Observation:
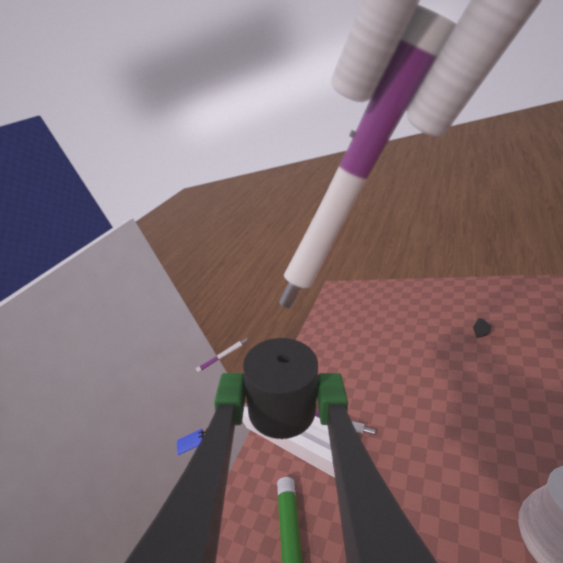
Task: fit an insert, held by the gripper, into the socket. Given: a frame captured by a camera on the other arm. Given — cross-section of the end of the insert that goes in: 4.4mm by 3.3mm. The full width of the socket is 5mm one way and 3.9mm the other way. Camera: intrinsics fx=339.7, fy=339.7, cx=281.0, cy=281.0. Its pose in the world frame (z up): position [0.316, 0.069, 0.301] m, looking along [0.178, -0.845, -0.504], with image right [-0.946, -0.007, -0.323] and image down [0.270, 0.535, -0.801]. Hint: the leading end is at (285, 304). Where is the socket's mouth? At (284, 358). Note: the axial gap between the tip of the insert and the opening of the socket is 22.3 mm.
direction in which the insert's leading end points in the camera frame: [-0.34, 0.72, 0.60]
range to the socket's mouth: 12.4 cm
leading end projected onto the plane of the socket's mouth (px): (286, 354)
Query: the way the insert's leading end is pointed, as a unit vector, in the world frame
[0.63, -0.12, -0.77]
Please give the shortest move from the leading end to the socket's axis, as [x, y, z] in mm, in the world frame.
[0.7, 2.0, 0.3]
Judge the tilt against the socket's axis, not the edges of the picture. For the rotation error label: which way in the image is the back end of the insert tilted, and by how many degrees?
Right, 21°
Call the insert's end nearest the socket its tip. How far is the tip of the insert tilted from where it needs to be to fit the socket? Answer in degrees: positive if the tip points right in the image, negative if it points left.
-21°
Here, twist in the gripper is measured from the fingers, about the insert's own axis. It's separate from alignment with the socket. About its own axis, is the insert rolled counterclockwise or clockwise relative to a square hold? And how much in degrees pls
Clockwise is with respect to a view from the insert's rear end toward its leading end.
0°
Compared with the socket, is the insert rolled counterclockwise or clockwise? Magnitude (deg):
0°
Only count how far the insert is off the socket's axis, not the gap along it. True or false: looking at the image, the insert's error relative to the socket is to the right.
True
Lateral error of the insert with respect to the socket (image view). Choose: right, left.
Right
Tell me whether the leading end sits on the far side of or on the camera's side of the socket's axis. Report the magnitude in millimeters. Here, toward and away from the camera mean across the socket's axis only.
far side, 2.0 mm
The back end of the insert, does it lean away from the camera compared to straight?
No
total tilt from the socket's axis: 23°
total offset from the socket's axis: 2.1 mm
